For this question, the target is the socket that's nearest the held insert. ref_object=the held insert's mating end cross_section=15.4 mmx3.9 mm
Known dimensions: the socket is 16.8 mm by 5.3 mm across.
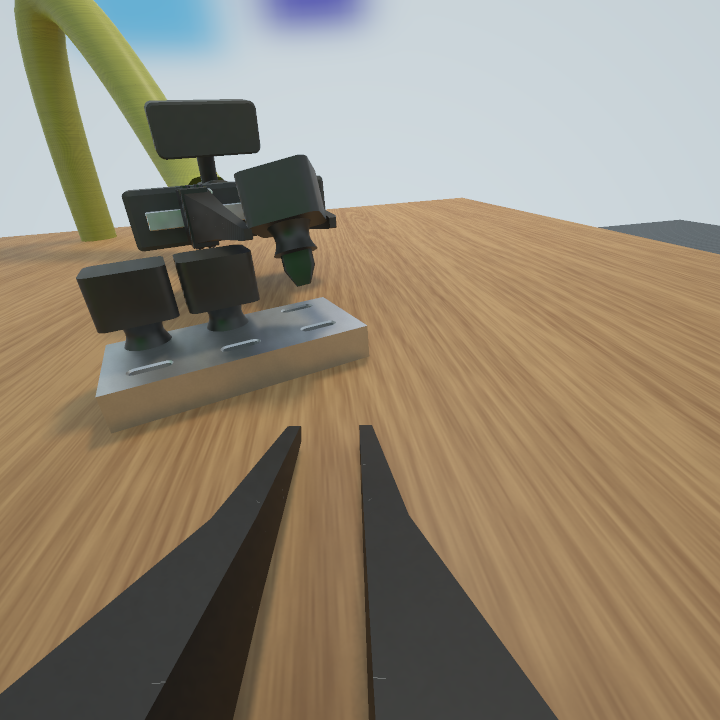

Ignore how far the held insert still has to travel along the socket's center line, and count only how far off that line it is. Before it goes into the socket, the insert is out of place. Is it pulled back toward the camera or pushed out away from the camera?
Pushed out
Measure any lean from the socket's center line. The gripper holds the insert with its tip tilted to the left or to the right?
The tip is tilted to the right.
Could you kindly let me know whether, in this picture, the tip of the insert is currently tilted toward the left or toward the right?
The tip is tilted toward the right.
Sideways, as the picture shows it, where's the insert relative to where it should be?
Too far left
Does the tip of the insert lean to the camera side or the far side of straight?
It leans to the camera side, by 21°.
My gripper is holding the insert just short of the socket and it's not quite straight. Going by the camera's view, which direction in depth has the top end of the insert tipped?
Away from the camera
